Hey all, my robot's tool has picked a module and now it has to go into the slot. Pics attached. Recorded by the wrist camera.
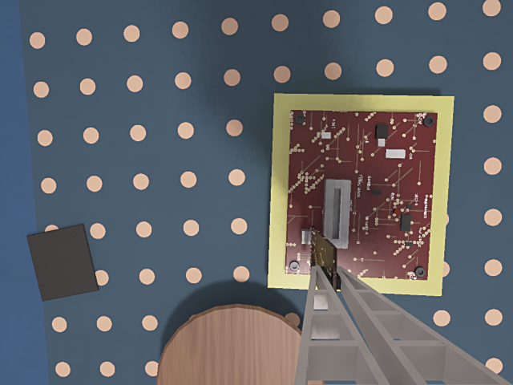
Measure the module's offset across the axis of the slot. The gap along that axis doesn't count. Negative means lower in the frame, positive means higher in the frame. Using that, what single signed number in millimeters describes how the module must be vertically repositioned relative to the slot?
+19 mm
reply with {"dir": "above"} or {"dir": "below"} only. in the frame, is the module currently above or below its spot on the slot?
{"dir": "below"}
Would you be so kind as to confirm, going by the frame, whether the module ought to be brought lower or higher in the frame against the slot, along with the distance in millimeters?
Higher, 19 mm
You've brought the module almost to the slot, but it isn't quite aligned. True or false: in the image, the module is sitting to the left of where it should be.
True
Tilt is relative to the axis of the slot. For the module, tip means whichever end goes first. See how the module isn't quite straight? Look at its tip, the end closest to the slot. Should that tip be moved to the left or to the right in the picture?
Right
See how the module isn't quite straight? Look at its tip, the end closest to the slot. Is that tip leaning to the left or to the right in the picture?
Left
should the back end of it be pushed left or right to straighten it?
left
